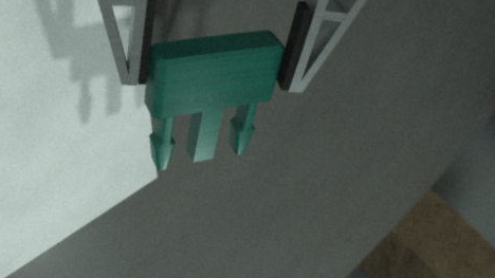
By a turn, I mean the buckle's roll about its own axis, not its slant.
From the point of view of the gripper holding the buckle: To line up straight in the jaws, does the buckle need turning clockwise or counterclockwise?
Clockwise
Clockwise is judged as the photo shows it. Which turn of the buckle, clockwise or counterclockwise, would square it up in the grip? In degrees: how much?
Clockwise, 14°
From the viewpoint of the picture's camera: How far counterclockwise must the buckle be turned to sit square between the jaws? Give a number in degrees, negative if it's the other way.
-14
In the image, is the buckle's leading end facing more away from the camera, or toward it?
Away
